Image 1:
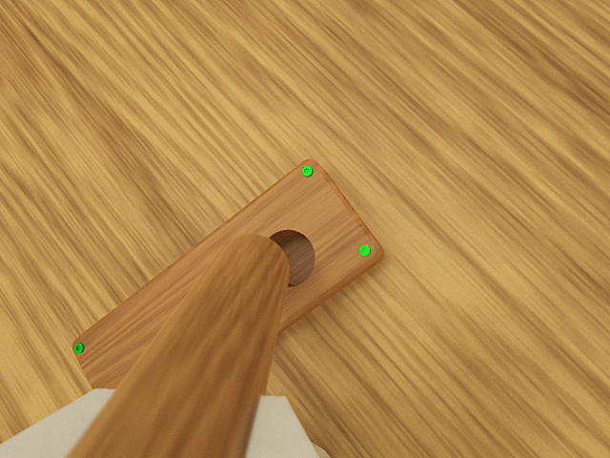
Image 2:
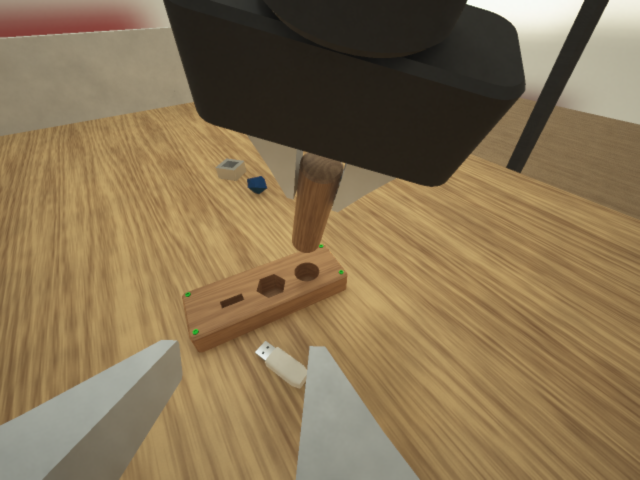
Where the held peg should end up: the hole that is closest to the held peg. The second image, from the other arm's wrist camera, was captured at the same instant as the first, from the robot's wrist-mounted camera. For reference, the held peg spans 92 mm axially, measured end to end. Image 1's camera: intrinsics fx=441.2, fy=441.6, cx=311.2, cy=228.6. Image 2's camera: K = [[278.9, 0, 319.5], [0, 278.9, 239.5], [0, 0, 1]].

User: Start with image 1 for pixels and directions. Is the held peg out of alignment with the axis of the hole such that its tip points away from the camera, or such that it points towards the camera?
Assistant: Away
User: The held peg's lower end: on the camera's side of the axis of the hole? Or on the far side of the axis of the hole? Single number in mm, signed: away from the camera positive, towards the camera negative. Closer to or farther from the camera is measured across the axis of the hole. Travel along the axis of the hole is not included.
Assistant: -2.3
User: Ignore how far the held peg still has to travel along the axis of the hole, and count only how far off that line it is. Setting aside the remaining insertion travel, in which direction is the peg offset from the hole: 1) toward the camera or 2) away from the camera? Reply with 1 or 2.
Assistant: 1
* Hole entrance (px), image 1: (287, 258)
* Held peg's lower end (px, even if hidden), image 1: (252, 268)
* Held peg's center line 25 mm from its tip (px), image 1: (237, 302)
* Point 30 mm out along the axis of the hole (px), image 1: (261, 255)
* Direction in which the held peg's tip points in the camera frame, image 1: [0.03, -0.26, 0.97]
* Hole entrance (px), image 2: (306, 271)
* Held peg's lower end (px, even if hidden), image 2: (305, 240)
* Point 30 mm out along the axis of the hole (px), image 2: (305, 248)
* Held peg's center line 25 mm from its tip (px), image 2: (309, 225)
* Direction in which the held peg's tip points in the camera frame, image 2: [-0.14, 0.44, 0.89]
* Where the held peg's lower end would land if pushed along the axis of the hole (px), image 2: (308, 275)
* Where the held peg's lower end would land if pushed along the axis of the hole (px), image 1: (291, 269)
